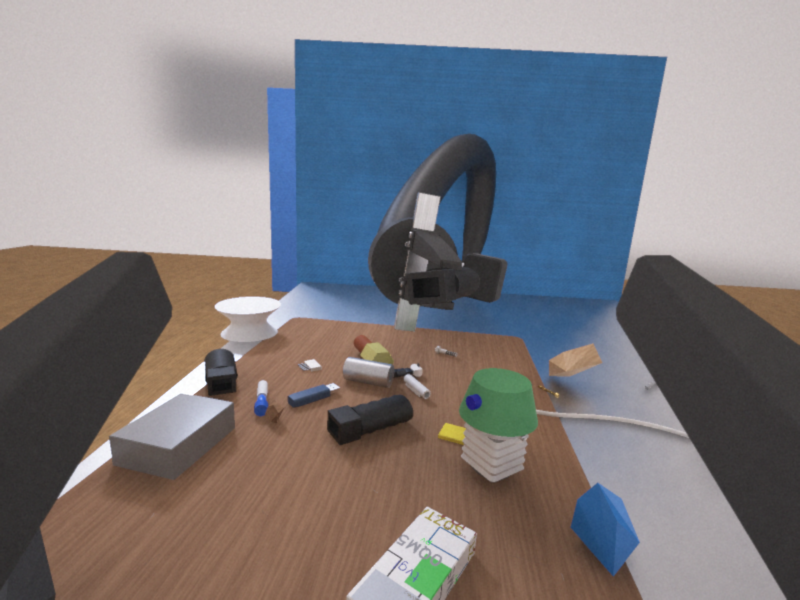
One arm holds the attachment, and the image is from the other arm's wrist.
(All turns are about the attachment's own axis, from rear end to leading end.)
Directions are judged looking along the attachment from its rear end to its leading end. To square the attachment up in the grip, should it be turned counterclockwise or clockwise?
Counterclockwise

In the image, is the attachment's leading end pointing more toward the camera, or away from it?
Toward

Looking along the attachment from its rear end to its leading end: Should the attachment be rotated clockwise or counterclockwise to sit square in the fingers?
Counterclockwise
